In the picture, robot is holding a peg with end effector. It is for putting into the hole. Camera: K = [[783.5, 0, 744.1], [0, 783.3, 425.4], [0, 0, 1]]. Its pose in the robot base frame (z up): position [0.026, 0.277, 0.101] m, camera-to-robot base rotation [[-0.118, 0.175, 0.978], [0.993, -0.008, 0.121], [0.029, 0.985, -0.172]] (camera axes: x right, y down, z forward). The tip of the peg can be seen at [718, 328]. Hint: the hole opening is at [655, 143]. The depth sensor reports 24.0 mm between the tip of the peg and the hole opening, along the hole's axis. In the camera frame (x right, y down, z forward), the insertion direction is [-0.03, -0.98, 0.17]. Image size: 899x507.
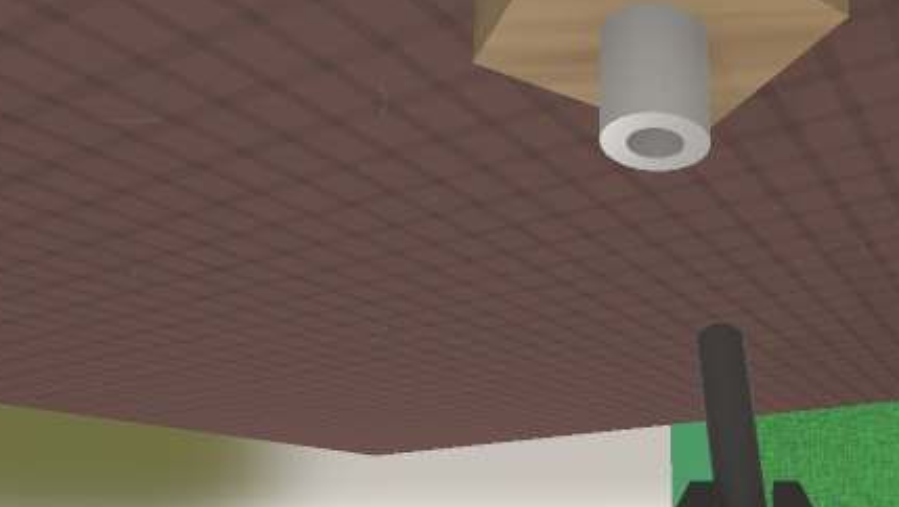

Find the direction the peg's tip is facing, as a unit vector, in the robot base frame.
[0.02, -0.10, -0.99]
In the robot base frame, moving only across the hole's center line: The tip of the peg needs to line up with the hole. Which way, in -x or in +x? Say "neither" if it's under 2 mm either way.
-x
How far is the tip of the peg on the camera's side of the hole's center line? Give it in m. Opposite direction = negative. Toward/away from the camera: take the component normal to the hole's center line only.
-0.0169
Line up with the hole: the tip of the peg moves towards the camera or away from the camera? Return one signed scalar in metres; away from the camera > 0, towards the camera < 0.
-0.0169
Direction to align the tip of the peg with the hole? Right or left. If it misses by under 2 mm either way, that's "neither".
left
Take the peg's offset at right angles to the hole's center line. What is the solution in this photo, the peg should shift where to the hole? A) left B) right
A
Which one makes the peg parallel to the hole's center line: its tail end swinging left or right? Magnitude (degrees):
5.7 degrees left
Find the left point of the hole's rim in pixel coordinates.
[626, 143]
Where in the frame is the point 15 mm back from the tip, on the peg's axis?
[729, 415]
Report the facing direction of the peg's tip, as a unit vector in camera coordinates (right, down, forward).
[-0.13, -0.98, 0.17]
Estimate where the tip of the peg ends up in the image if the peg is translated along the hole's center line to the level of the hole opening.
[715, 195]
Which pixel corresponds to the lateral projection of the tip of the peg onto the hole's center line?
[657, 295]
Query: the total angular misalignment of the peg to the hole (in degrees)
5.8
